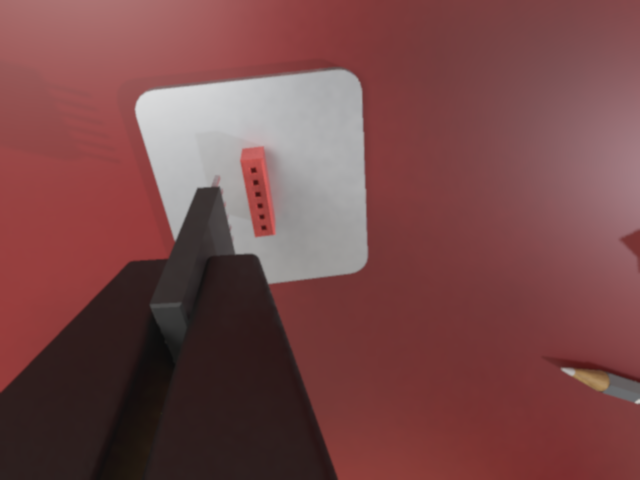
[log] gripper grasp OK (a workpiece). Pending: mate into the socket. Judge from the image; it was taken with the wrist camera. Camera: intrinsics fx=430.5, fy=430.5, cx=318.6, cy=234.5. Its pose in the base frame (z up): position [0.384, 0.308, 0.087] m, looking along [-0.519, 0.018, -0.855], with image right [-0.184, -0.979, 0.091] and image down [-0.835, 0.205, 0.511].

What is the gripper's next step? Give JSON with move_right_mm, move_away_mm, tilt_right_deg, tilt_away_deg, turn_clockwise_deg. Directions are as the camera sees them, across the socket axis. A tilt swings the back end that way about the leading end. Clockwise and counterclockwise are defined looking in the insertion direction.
{"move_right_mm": 5.9, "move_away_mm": 1.4, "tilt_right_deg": 3, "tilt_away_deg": -6, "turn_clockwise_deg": -1}
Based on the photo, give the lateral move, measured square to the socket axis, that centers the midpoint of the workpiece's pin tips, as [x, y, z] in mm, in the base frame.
[-3.6, -4.9, 0.0]
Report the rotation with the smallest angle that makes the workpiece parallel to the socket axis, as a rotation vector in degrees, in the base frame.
[5, 5, 0]
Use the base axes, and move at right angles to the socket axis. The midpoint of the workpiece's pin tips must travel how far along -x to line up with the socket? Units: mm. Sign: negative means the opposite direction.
3.6
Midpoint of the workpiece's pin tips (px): [225, 208]
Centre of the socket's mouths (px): [258, 200]
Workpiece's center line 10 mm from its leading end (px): [215, 242]
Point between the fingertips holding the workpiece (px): [203, 285]
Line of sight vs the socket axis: 26 deg
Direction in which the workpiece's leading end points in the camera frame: [-0.02, -0.59, 0.80]
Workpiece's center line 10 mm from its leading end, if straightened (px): [219, 237]
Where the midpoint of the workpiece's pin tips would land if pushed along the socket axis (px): [229, 189]
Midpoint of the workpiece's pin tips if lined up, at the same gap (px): [257, 220]
